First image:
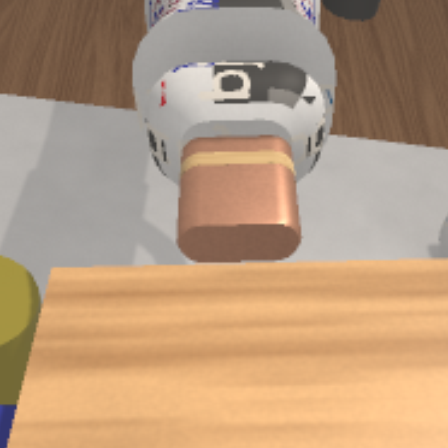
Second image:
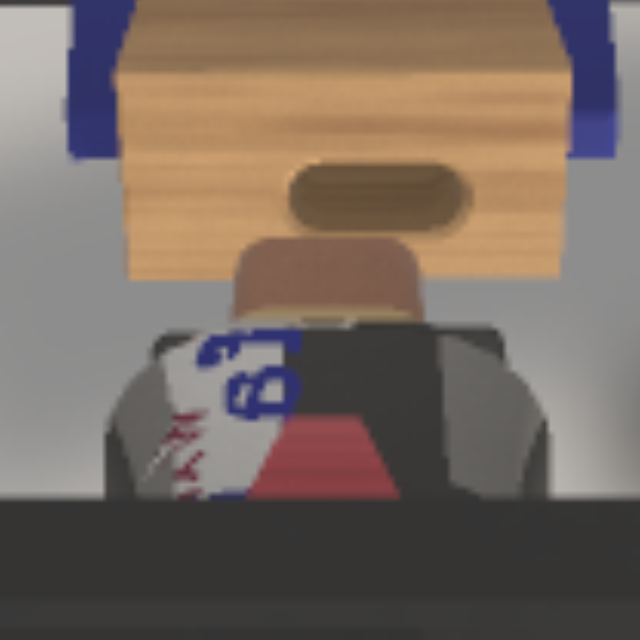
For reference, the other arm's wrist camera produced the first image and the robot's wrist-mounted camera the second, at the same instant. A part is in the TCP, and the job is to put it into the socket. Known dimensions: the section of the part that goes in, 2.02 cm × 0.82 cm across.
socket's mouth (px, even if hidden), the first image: [281, 318]
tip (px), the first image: [239, 243]
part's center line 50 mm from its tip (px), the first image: [234, 79]
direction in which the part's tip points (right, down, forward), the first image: [0.03, 0.80, -0.60]
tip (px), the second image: [327, 267]
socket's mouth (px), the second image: [376, 200]
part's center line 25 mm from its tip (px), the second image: [327, 397]
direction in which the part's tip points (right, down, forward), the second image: [0.00, -0.47, 0.88]
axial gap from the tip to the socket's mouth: 17 mm
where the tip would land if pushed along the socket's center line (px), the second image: [327, 201]
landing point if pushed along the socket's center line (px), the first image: [241, 319]
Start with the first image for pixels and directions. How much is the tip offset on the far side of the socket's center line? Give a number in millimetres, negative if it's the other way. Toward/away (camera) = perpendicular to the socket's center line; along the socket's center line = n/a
0
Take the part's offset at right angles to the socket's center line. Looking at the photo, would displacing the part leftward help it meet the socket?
No
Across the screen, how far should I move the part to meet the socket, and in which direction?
6 mm to the right
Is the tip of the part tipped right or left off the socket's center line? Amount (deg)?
0°
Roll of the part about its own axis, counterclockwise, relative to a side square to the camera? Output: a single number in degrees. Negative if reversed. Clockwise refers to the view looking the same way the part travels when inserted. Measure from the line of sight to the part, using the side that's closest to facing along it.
0
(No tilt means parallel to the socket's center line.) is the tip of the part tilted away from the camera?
yes
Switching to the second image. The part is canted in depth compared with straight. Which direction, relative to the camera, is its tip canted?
Toward the camera
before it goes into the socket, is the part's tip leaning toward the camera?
yes
